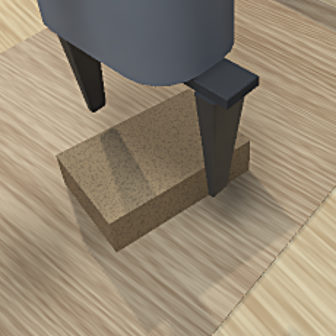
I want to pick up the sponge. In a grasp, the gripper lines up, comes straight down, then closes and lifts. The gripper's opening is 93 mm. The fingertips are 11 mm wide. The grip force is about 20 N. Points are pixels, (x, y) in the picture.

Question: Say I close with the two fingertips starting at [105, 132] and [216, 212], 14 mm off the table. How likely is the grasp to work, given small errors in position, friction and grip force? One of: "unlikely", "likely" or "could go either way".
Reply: likely
